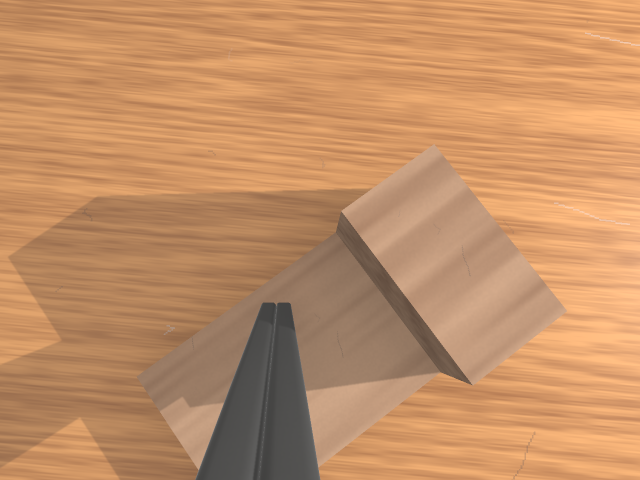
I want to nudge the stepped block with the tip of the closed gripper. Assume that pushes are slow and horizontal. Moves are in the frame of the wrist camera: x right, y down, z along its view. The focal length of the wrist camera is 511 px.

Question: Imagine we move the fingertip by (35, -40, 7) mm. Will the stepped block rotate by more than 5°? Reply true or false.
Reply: true
